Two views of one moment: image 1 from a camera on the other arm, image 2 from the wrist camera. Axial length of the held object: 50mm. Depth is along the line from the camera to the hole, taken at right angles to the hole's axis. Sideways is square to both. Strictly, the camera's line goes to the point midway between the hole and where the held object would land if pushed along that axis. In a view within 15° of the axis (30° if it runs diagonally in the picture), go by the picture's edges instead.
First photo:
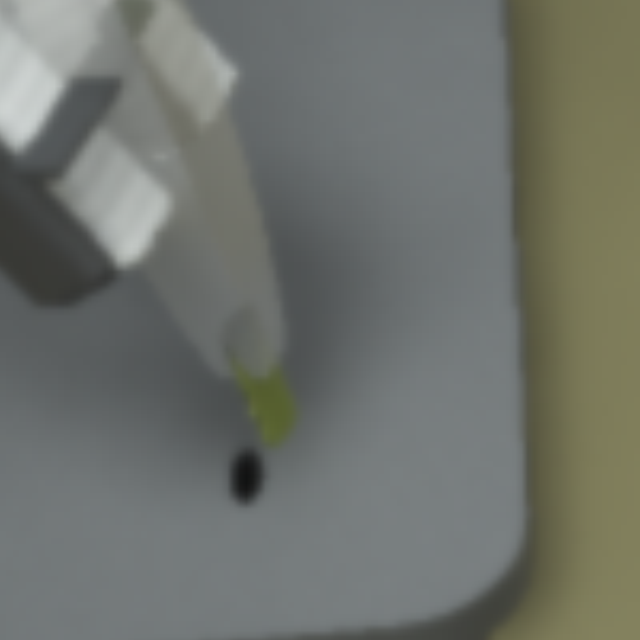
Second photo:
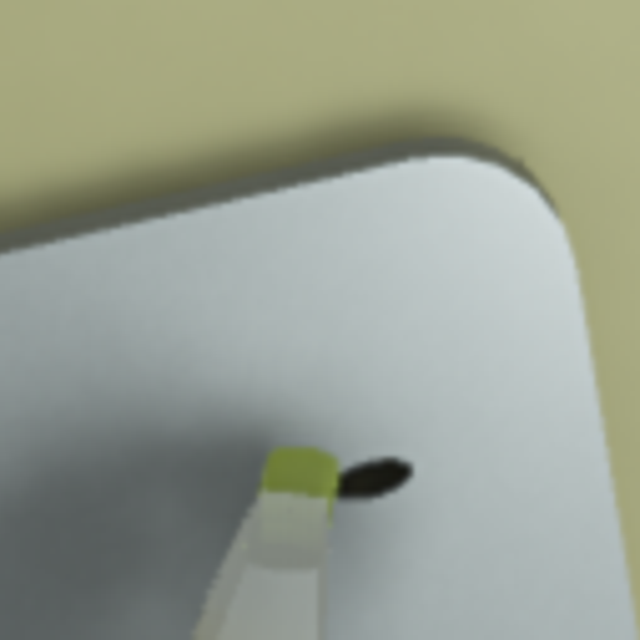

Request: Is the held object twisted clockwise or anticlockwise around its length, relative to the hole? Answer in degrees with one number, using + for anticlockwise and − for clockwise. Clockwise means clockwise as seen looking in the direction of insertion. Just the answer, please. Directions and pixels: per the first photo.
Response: -17.8
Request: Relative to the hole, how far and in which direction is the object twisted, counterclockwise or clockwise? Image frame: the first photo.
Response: It's twisted 17.8° clockwise.
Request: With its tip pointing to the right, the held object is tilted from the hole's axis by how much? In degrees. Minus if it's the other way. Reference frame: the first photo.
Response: 5.7
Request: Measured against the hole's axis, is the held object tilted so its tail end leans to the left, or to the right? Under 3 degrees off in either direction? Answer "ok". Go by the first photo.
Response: left
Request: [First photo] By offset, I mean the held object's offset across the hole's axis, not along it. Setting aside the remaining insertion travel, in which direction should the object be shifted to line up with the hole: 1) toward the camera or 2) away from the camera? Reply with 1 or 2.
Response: 1
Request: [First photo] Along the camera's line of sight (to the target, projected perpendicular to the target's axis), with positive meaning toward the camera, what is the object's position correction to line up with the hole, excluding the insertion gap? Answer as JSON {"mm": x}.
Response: {"mm": 3.2}
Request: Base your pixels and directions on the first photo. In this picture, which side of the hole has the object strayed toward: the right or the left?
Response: It has strayed toward the right.
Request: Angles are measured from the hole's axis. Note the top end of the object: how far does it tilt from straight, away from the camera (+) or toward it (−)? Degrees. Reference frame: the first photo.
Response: 9.9°
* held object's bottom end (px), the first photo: [282, 428]
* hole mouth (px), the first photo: [246, 476]
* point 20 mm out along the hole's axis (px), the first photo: [178, 258]
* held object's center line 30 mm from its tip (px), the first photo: [120, 50]
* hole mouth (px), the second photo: [372, 479]
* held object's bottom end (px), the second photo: [304, 458]
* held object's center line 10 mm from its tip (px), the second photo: [279, 569]
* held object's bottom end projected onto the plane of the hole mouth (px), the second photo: [305, 455]
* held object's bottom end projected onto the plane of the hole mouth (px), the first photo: [283, 433]
